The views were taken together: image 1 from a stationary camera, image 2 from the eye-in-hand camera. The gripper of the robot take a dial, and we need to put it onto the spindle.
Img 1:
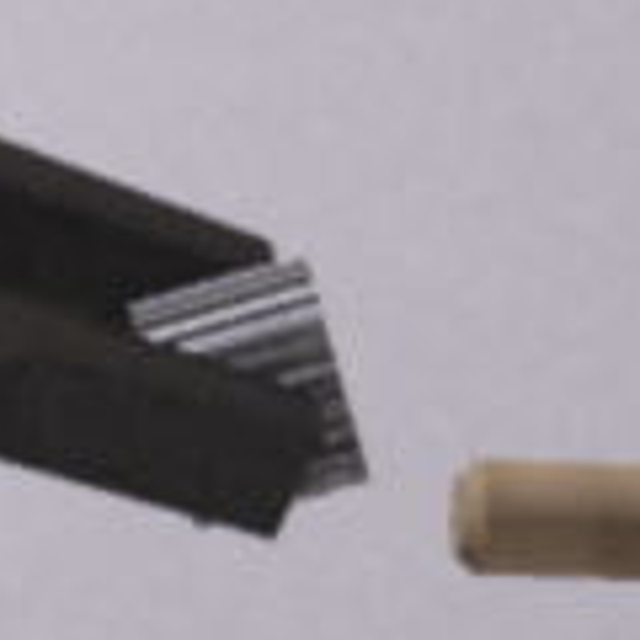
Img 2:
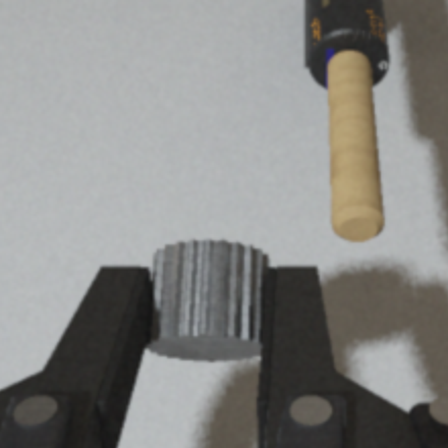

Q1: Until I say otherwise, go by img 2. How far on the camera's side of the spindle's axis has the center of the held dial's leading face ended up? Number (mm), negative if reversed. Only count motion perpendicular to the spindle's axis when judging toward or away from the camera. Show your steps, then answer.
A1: Img 2: leading end at (212, 258), spindle at (358, 229)
Img 1: leading end at (338, 367), spindle at (457, 516)
Let g be the gap along the axis, d the offset away from img 2's camera, and s the offset to the right in img 2
s ≈ -22.3 mm
In img 2 it looks 3.2 mm out along the axis: 0.75 g + 0.66 d + 0.07 s = 3.2
In img 1 it looks -10.7 mm across the axis (down is positive): 0.85 d + 0.52 s = -10.7
Solving: g = 5.4 mm, d = 1.1 mm
=> -1.1

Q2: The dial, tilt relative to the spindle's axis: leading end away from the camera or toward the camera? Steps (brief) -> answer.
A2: If it were straight, the dial would be seen about 51° from end-on
It's seen about 72° from end-on
Its back end leans 72 - 51 = 21° away from the camera, so its leading end points toward the camera
=> Toward

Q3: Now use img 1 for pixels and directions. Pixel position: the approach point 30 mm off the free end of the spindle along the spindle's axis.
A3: (38, 500)

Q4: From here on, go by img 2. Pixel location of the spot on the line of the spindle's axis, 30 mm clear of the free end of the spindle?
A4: (368, 405)

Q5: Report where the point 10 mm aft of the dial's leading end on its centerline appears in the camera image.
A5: (208, 324)

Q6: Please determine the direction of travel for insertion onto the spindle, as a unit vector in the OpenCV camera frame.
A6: [0.00, -0.66, 0.76]

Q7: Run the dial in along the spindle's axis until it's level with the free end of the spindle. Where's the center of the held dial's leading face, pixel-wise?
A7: (215, 231)

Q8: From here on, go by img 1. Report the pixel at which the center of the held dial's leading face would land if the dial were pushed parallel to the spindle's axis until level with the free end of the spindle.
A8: (412, 370)
